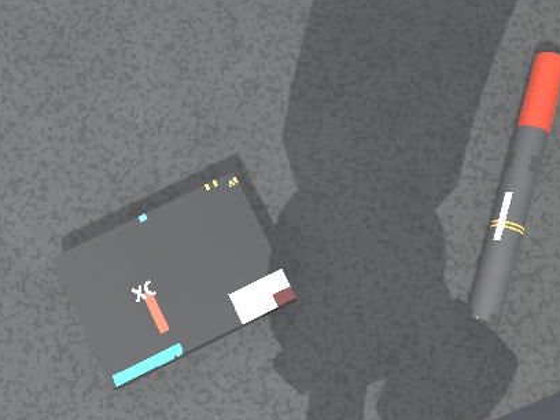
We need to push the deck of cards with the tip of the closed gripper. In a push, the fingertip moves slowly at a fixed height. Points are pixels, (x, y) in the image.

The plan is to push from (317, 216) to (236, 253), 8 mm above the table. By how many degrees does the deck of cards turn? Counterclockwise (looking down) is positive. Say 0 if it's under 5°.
0
